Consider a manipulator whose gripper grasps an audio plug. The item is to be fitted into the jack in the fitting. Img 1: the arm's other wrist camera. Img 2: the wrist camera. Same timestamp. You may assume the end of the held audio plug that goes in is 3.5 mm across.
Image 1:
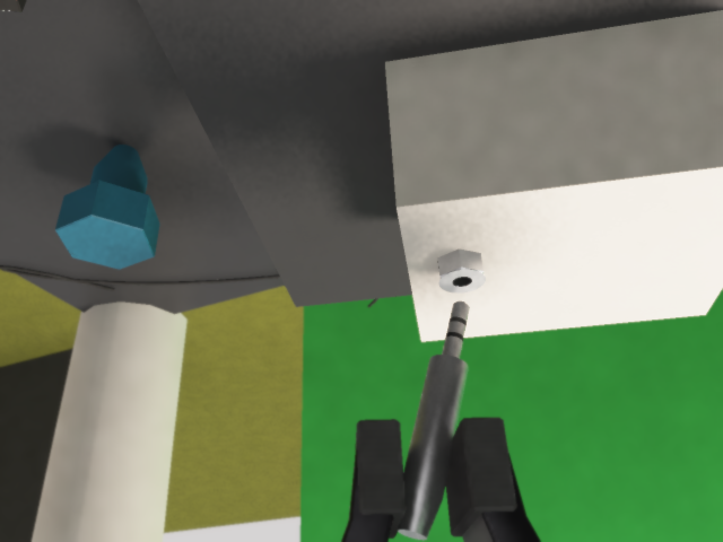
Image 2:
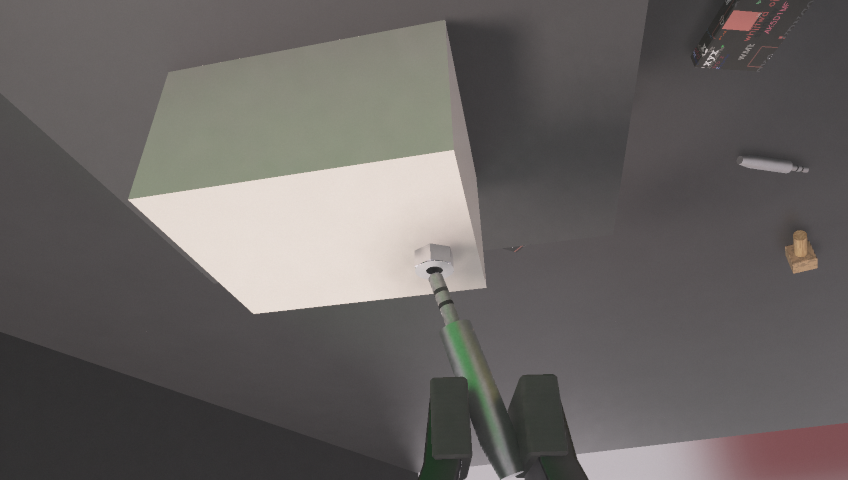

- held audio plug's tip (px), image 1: (461, 304)
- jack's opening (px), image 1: (462, 281)
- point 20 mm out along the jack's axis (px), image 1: (474, 373)
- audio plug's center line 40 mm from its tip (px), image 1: (420, 496)
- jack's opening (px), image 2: (434, 270)
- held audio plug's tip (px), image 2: (434, 275)
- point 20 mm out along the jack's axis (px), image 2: (437, 347)
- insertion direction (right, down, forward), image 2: [-0.02, -0.85, 0.53]
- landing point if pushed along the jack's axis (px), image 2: (434, 263)
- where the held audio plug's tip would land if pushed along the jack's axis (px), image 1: (459, 290)

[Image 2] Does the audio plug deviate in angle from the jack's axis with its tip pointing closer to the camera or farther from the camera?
closer

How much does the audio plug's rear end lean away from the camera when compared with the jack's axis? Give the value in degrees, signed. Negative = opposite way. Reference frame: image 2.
+2

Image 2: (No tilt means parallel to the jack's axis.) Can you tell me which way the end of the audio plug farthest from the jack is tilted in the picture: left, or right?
Right

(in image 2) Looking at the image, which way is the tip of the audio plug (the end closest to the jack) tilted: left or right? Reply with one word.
left

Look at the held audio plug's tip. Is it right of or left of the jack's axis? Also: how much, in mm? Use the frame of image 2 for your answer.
0 mm

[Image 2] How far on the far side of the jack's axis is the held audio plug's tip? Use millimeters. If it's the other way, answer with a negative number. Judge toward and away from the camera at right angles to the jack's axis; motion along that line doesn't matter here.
-4

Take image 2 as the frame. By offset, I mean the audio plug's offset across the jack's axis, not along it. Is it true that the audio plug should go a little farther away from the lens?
Yes

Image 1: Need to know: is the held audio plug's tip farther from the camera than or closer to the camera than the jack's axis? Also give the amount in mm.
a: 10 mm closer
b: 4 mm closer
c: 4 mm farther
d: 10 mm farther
c

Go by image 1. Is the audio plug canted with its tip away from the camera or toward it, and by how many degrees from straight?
Tip away from the camera, 5°
